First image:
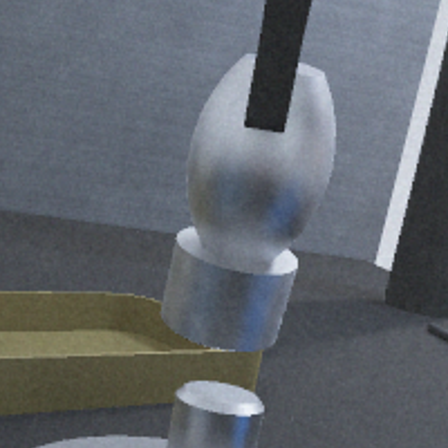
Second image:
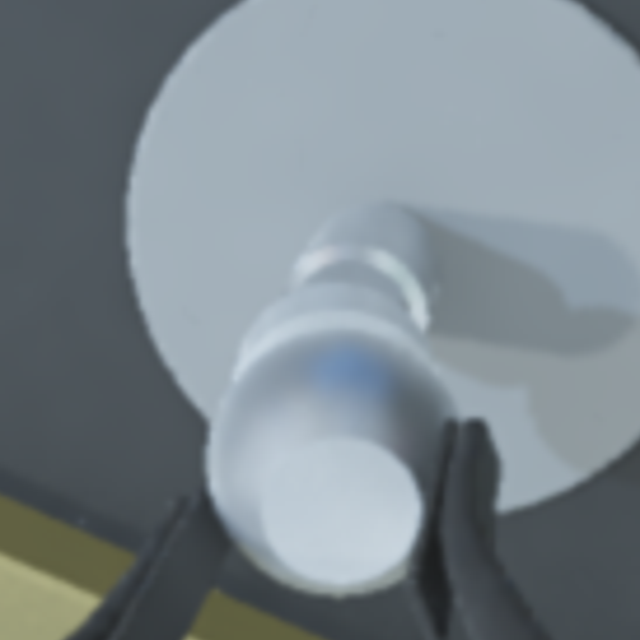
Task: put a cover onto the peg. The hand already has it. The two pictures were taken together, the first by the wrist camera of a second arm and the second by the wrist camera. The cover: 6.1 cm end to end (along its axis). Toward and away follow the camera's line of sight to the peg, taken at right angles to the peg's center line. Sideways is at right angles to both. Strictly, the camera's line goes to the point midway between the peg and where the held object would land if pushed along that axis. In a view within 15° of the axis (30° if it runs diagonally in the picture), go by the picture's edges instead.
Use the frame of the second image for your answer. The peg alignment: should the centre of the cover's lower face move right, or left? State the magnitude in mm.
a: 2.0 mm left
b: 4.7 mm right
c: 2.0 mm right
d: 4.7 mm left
a
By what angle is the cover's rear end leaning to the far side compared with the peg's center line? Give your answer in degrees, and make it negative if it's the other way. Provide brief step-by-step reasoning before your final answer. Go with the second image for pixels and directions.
Leading end at (338, 379)
50 mm back along its center line: (340, 482)
If it were straight, that would be at (271, 528)
The difference has a component of 65.4 px to the near side
At about 7.33 px/mm, that's 65.4 / 7.33 = 8.9 mm
Its rear end leans asin(8.9 / 50) = 10° that way, so its leading end points to the far side
Answer: -10
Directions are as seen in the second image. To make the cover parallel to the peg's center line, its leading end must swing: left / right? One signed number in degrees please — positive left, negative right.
-6
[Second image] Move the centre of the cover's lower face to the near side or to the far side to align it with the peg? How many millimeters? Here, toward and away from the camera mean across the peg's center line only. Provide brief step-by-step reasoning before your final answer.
The second image: leading end at (338, 379), peg at (352, 317)
The first image: leading end at (218, 324), peg at (221, 392)
Let g be the gap along the axis, d the offset away from the second image's camera, and s the offset to the right in the second image
s ≈ 2.0 mm
In the second image it looks 9.4 mm out along the axis: 0.36 g + 0.93 d - 0.01 s = 9.4
In the first image it looks 16.3 mm out along the axis: 0.97 g + 0.18 d - 0.19 s = 16.3
Solving: g = 16.5 mm, d = 3.7 mm
Answer: 3.7 mm to the near side
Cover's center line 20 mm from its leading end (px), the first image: (237, 247)
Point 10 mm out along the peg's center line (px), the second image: (342, 338)
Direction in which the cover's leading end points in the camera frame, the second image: [-0.17, -0.33, 0.93]
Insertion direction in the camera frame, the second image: [0.00, -0.44, 0.90]
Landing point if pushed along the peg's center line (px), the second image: (355, 342)
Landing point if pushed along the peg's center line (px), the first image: (206, 388)
